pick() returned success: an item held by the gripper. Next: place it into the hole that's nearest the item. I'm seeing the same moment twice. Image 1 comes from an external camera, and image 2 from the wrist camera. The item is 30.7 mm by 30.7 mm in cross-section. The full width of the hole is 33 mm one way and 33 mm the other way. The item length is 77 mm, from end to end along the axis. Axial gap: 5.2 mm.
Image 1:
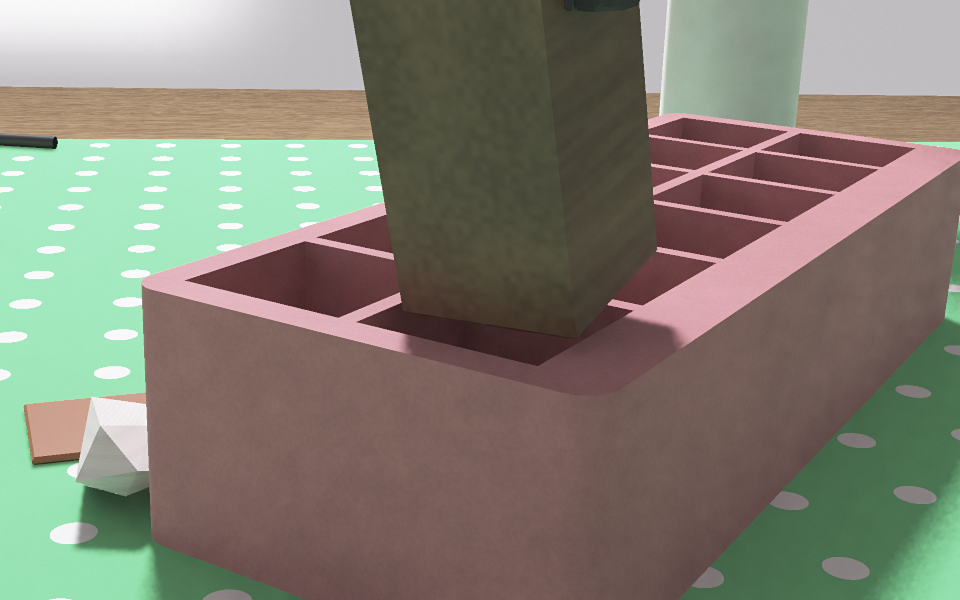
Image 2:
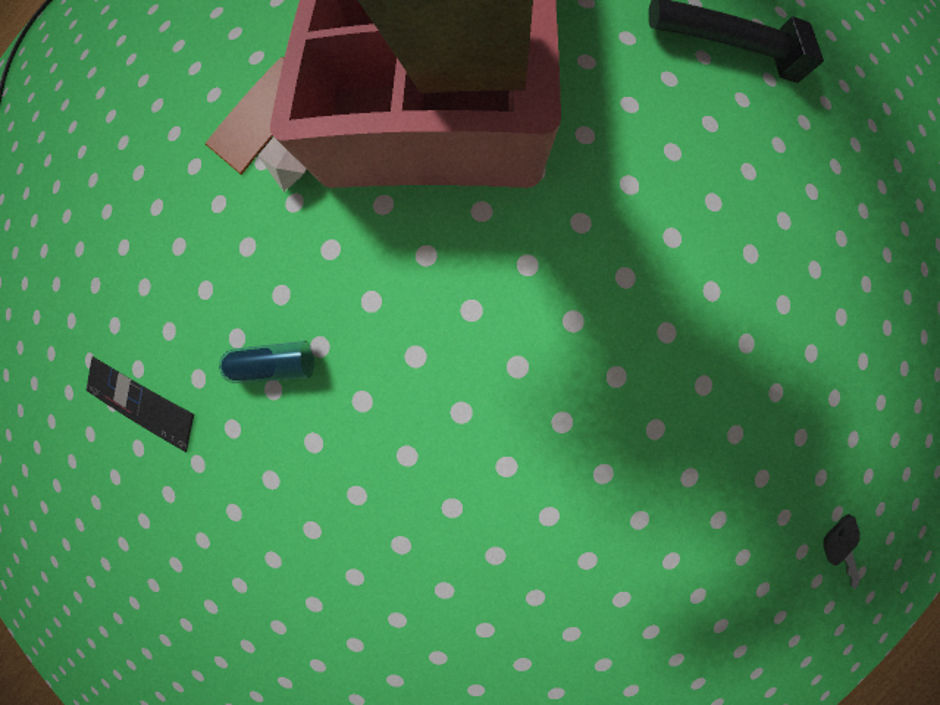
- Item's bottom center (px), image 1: [533, 283]
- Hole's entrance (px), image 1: [498, 316]
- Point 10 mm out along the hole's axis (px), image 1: [500, 256]
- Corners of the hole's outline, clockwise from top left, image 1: [355, 322], [466, 275], [634, 310], [537, 366]
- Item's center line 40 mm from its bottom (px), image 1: [504, 45]
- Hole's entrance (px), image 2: [459, 66]
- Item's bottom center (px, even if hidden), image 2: [472, 46]
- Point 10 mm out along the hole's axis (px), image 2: [458, 47]
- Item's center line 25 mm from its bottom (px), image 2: [464, 8]
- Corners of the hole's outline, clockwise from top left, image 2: [411, 28], [514, 28], [513, 111], [401, 111]
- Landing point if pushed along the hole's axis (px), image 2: [472, 56]
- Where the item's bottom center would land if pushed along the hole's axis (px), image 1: [531, 314]

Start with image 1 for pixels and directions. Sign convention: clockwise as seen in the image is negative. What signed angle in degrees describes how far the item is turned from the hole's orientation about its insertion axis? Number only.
2

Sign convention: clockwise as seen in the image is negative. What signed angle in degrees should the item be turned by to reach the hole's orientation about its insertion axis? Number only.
-2

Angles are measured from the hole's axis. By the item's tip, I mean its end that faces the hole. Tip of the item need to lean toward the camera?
Yes

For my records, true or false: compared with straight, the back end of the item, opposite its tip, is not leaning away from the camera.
True

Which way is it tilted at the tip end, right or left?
right

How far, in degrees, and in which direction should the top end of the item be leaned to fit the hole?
9° to the right
